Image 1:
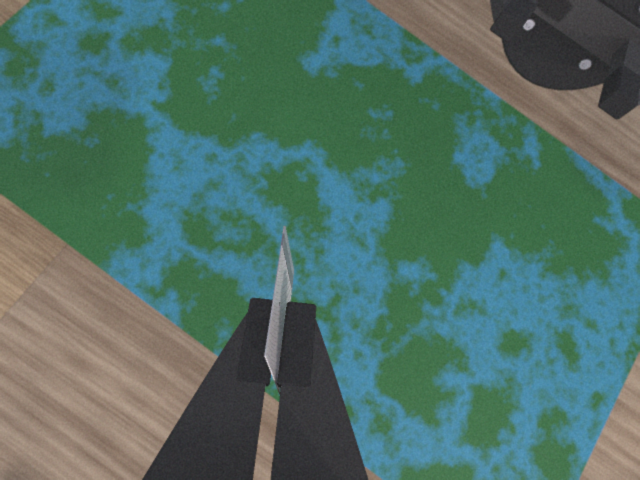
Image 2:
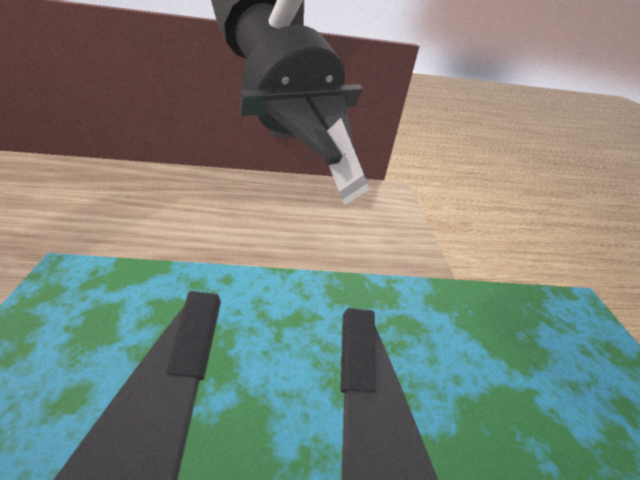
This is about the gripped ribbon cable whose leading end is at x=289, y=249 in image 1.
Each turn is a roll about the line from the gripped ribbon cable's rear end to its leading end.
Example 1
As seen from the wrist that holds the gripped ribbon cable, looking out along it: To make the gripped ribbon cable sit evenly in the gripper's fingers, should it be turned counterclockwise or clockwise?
Clockwise

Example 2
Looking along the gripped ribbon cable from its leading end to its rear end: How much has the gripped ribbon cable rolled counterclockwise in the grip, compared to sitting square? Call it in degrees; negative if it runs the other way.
-13

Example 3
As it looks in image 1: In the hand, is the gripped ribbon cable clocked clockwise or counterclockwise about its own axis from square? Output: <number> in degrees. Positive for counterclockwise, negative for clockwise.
+13

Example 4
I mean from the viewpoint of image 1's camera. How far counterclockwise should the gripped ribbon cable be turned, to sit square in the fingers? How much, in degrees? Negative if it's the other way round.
-13
